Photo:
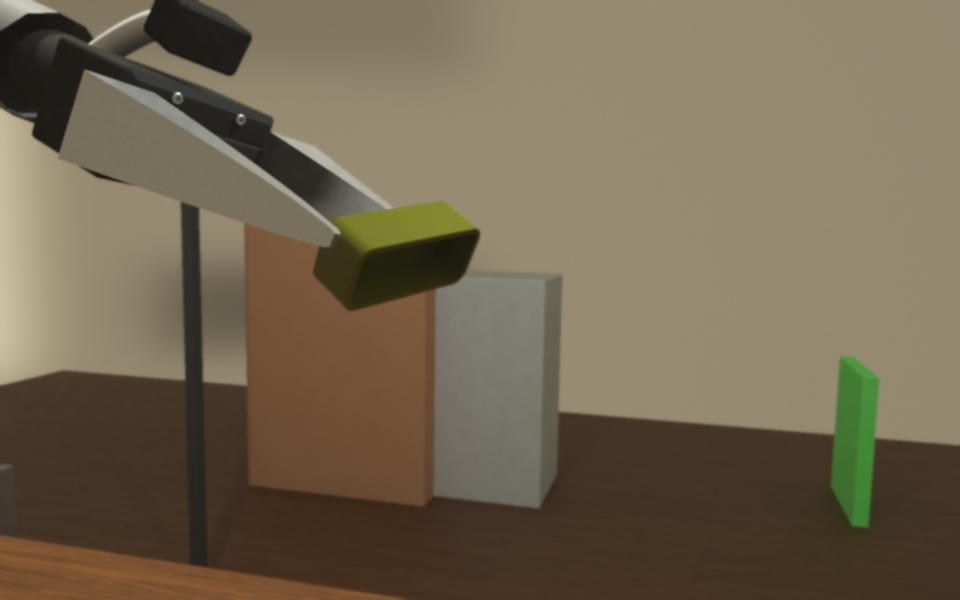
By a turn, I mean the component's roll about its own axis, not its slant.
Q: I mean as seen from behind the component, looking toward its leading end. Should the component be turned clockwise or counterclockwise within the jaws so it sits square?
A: counterclockwise

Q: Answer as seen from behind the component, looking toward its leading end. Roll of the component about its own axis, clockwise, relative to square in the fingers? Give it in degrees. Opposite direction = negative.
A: +19

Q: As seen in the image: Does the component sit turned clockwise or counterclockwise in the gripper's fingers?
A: counterclockwise

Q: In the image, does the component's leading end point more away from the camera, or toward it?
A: toward
